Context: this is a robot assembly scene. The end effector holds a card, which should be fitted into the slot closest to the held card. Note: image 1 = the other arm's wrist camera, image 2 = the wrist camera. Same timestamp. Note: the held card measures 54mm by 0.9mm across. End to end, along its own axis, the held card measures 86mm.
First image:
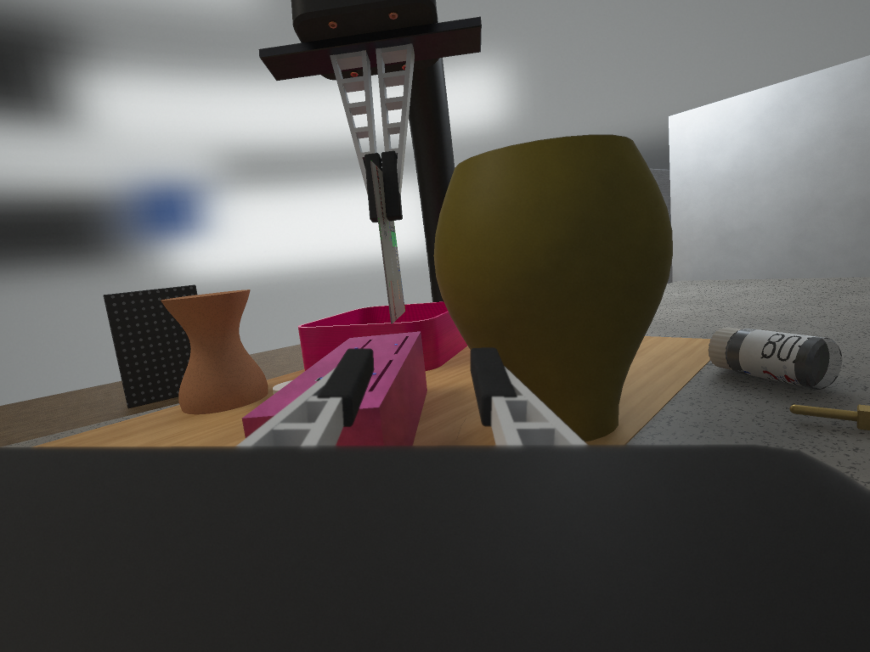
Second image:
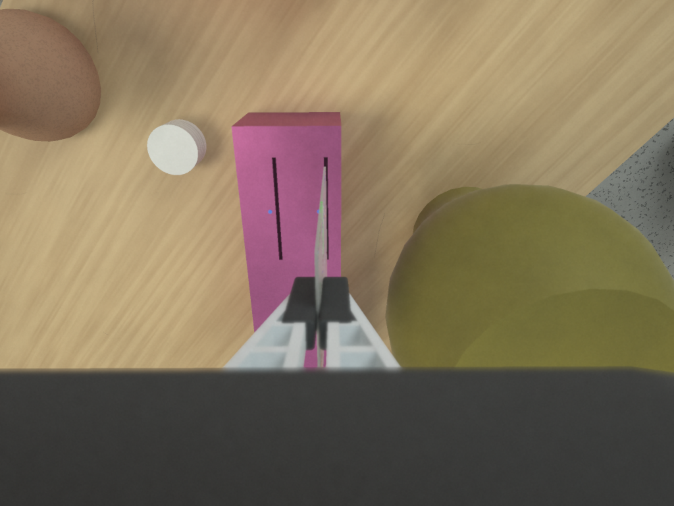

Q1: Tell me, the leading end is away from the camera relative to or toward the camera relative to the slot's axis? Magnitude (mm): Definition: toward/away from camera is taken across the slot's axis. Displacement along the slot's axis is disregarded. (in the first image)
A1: 0.5 mm away
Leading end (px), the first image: [398, 317]
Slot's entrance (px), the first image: [402, 344]
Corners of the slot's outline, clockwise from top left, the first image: [406, 336], [409, 336], [397, 353], [393, 354]
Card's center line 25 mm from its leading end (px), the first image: [393, 275]
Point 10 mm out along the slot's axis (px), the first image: [400, 328]
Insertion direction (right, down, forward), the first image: [0.10, 0.98, 0.15]
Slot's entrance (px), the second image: [326, 211]
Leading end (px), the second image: [325, 223]
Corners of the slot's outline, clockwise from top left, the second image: [323, 158], [327, 158], [328, 258], [325, 258]
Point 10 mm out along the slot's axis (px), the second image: [326, 218]
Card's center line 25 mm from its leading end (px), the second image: [324, 246]
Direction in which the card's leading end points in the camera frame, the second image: [0.01, -0.45, 0.89]
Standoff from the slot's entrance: 16.7 mm
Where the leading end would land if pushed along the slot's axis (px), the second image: [326, 210]
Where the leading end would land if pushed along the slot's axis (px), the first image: [402, 344]
